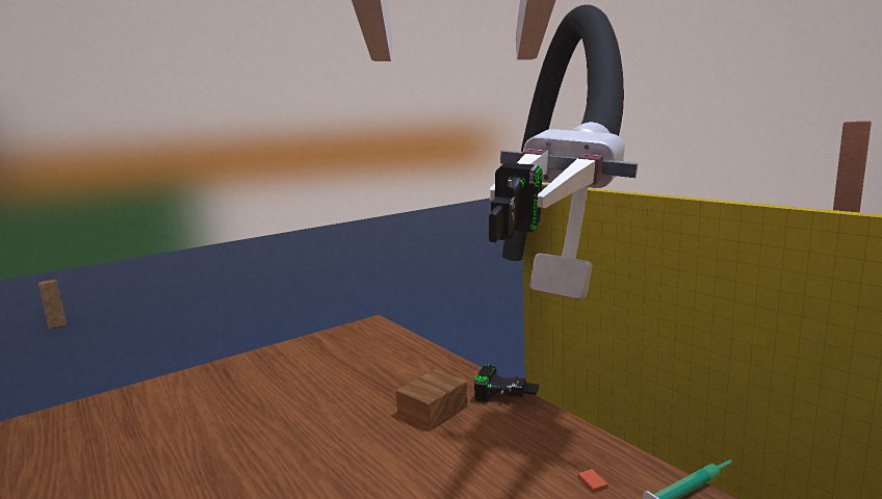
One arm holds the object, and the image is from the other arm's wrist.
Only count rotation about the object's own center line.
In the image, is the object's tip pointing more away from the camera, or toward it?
Toward
